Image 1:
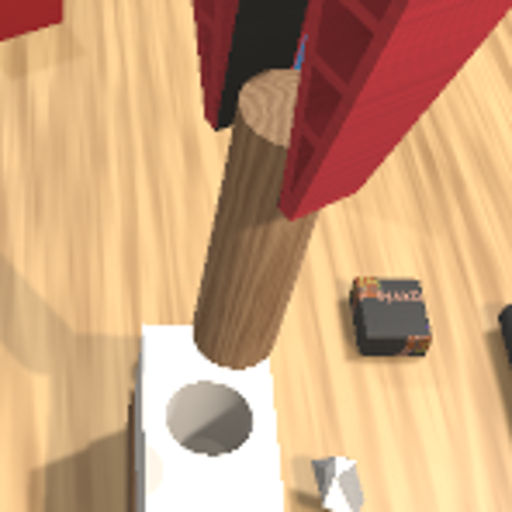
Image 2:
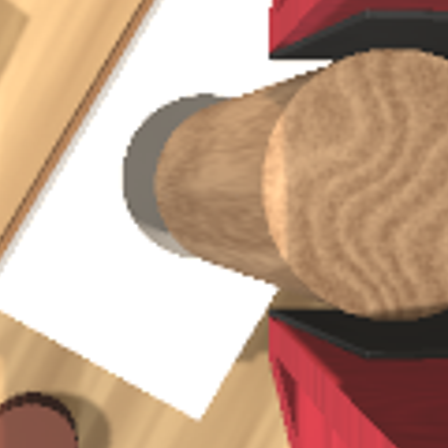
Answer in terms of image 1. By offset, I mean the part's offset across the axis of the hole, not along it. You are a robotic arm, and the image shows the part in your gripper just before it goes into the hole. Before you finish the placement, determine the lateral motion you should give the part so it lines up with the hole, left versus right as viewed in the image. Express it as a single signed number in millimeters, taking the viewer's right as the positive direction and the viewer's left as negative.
-1.4 mm

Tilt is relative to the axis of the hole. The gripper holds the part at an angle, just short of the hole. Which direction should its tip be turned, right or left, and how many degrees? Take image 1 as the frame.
Right, 2 degrees

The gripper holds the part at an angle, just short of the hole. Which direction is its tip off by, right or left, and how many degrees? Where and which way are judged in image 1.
Left, 2 degrees

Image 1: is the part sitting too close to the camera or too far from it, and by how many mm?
too close to the camera, 2.4 mm

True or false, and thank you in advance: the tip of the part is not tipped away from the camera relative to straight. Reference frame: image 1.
False
